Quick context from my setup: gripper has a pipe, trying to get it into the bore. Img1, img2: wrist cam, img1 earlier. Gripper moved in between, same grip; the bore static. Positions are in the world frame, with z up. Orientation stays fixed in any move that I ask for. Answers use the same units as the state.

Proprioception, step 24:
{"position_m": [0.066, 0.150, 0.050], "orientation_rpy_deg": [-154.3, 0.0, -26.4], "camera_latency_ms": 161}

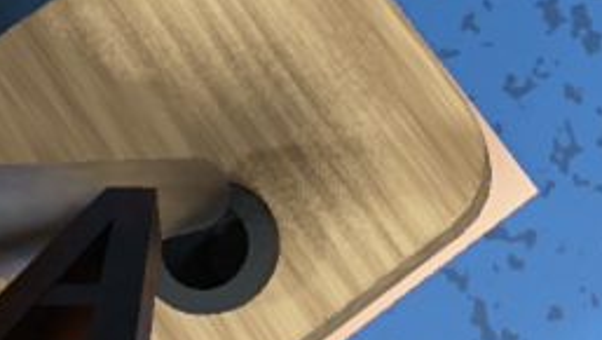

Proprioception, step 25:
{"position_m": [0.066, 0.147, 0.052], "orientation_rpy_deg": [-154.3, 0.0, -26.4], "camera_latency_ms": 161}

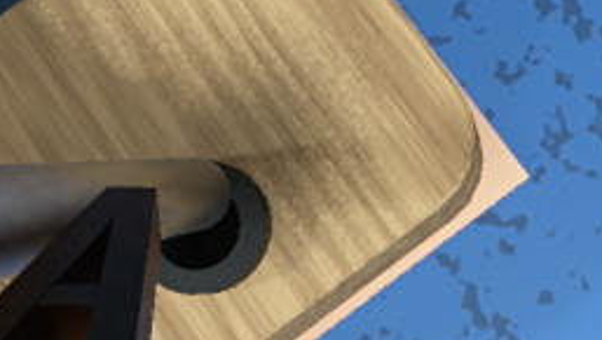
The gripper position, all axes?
[0.066, 0.147, 0.052]
